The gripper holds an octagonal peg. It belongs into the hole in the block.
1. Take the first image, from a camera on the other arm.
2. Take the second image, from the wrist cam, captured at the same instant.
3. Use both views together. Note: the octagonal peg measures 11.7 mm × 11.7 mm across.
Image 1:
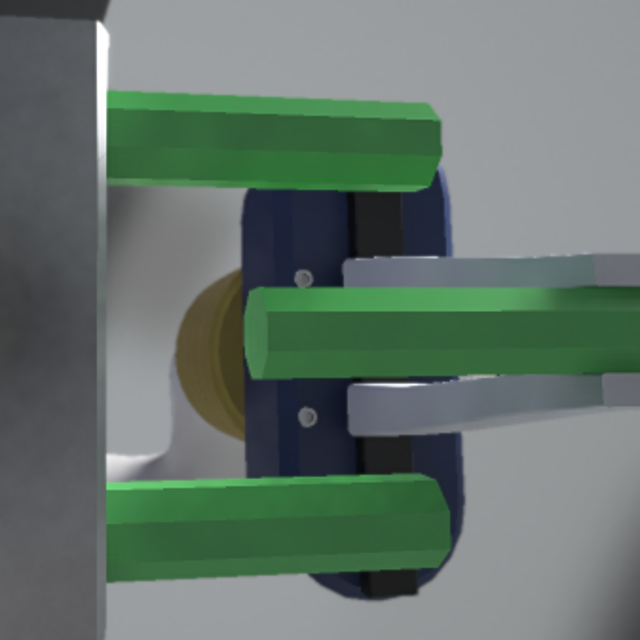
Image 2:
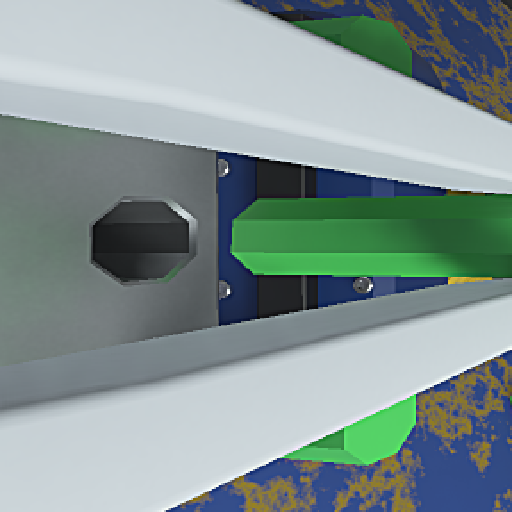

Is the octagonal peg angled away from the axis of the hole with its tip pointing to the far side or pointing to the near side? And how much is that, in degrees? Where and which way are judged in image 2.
Far side, 0.2°
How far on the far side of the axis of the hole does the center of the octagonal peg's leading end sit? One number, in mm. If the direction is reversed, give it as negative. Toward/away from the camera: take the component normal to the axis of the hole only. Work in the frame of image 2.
4.3
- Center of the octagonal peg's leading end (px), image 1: (255,333)
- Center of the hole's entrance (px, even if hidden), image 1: (101,332)
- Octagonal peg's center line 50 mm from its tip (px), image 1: (602,330)
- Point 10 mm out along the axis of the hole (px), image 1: (175,332)
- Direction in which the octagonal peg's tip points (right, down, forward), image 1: [-0.99, 0.00, -0.14]
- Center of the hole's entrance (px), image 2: (146,240)
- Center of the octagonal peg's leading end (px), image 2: (271,236)
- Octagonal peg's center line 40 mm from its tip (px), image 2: (484,235)
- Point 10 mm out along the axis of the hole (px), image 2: (194,239)
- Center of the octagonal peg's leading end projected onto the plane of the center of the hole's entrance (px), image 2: (178,237)
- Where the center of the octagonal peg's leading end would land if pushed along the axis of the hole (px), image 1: (103,334)
